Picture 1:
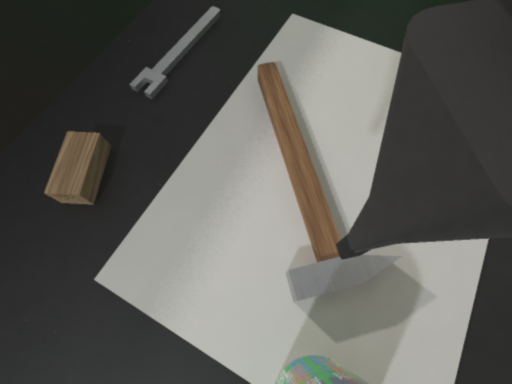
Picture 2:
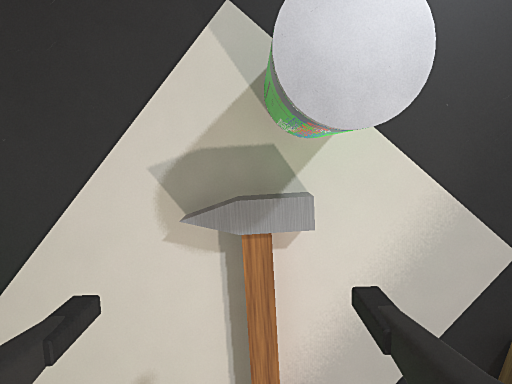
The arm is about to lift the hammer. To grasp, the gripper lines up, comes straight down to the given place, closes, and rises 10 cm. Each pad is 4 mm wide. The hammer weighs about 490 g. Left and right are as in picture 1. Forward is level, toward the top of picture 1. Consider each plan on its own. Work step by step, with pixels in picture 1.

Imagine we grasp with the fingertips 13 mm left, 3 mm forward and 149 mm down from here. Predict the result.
Open fingertips: (289, 277) and (377, 258)
Their height above the table: 10 mm
Way in: a finger hits the hammer at (394, 255).
Answer: A finger hits the hammer on the way in.

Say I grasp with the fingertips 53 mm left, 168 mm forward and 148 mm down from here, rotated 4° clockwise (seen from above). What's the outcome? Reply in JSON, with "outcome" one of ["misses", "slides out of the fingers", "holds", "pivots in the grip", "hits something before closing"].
Open fingertips: (247, 125) and (319, 116)
Their height above the table: 11 mm
Way in: clear.
The fingers overlap it by 9 mm from their tips.
Width at the pads: 23 mm
Once gripped, the pads press on it about 5° from head-on.
Weight: about 490 g
Center of mass: (327, 254), 157 mm horizontally from the middle of where it's gripped
That's more twist than the pads can resist.
Answer: {"outcome": "pivots in the grip"}

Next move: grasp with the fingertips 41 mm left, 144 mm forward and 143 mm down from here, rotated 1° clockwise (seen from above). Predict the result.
Open fingertips: (258, 141) and (333, 129)
Their height above the table: 16 mm
Way in: clear.
The fingers overlap it by 3 mm from their tips.
Width at the pads: 22 mm
Once gripped, the pads press on it head-on.
Weight: about 490 g
Center of mass: (327, 254), 132 mm horizontally from the middle of where it's gripped
That's more twist than the pads can resist.
Answer: It swings in the fingers, since they grip too far from its center of mass.

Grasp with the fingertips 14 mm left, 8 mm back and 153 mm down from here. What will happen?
Open fingertips: (289, 290) and (376, 270)
Their height above the table: 6 mm
Way in: a finger hits the hammer at (393, 262).
Answer: A finger hits the hammer on the way in.
